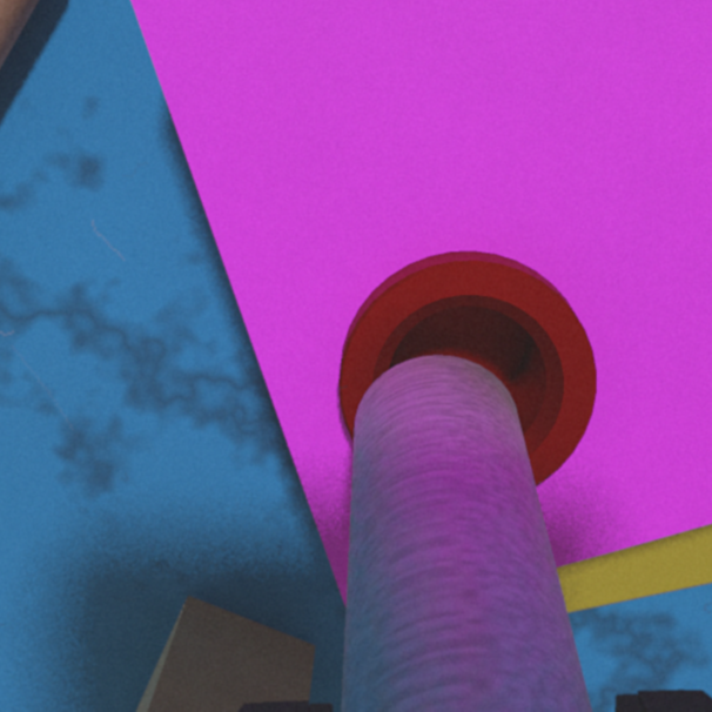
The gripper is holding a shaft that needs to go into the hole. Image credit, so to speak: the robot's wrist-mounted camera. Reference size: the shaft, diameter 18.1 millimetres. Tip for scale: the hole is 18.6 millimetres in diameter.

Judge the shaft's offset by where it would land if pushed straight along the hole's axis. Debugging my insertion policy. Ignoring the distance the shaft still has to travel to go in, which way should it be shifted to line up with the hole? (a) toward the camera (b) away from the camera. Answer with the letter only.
a
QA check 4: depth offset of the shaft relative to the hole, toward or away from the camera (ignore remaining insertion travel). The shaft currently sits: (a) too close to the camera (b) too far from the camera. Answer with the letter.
b
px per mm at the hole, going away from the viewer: 8.3
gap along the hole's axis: 6 mm
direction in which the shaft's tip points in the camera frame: [-0.02, -0.36, 0.93]
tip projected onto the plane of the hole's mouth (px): [434, 411]
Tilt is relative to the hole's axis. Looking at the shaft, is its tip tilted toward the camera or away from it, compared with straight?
toward
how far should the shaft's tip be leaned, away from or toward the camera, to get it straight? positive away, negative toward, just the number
+8°
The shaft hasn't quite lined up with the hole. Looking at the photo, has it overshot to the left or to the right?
It has overshot to the left.
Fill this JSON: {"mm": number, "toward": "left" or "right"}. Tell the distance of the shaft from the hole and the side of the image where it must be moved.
{"mm": 4, "toward": "right"}
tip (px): [436, 430]
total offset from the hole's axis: 5 mm
